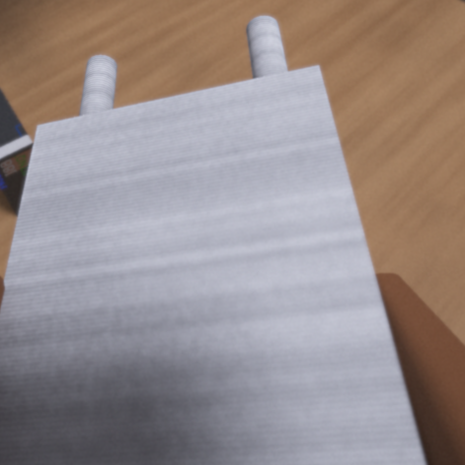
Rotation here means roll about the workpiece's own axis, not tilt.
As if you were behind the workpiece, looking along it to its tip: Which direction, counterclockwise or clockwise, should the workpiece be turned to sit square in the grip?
Clockwise

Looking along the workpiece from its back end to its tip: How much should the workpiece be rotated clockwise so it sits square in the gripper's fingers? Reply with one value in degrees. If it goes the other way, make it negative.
+17

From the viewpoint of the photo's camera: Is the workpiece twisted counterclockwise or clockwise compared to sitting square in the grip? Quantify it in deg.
Counterclockwise, 17 degrees
